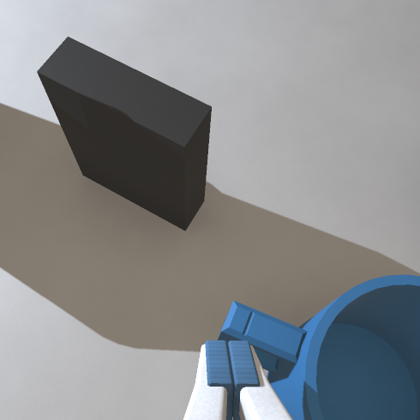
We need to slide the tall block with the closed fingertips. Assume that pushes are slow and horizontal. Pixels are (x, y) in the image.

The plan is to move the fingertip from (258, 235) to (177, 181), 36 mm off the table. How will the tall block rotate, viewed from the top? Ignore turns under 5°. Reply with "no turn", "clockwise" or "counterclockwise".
no turn
